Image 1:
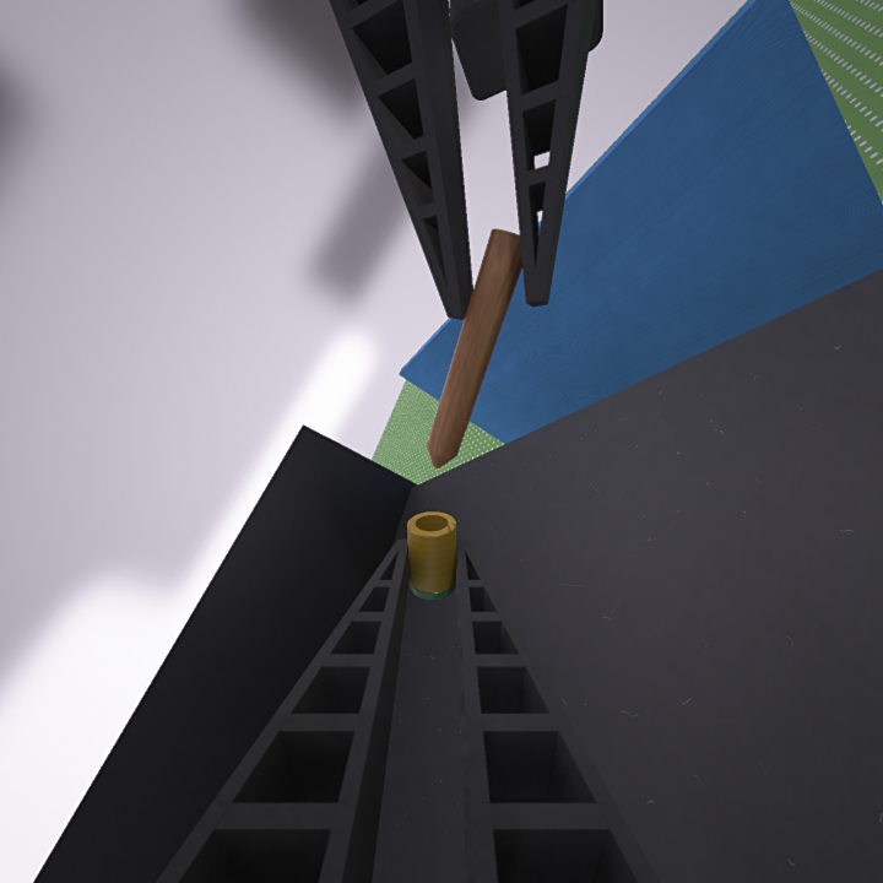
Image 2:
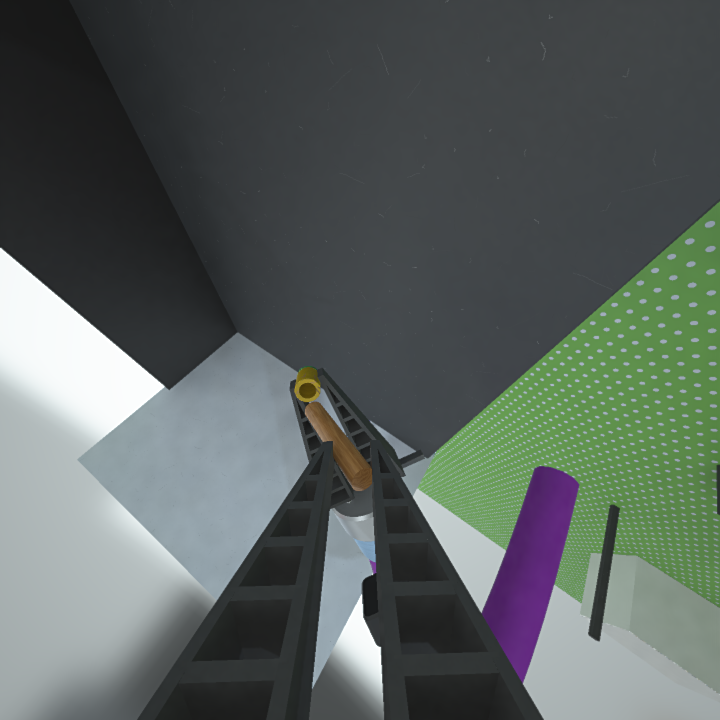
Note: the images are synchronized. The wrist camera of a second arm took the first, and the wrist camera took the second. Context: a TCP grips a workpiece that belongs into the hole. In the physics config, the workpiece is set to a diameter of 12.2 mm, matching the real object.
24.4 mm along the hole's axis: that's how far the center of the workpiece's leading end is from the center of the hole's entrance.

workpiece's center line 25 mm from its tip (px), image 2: (322, 422)

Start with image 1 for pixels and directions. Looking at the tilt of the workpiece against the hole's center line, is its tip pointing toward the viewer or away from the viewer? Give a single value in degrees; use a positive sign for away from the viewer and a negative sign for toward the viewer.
8

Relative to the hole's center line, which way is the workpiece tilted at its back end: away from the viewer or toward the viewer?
toward
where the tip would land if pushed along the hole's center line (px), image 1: (437, 523)

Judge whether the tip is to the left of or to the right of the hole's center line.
right

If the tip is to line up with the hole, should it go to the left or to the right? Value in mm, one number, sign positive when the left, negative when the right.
2.4
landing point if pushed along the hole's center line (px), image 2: (311, 390)
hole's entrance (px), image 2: (307, 390)
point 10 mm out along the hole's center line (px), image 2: (307, 396)
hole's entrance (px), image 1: (431, 522)
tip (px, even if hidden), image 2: (310, 405)
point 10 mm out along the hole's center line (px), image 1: (431, 500)
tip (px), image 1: (436, 466)
